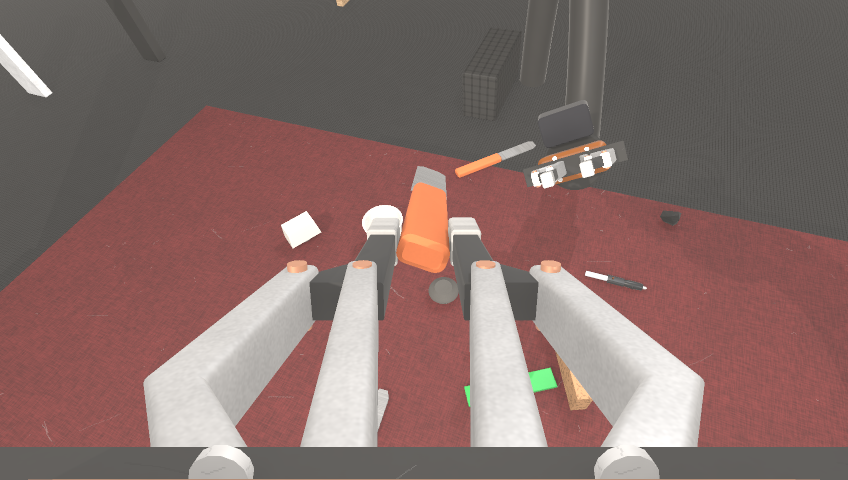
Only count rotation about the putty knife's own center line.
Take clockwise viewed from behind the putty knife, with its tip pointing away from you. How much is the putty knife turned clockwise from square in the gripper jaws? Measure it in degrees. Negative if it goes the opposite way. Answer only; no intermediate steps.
19
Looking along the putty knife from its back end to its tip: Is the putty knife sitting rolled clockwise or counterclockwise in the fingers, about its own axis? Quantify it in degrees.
Clockwise, 19°
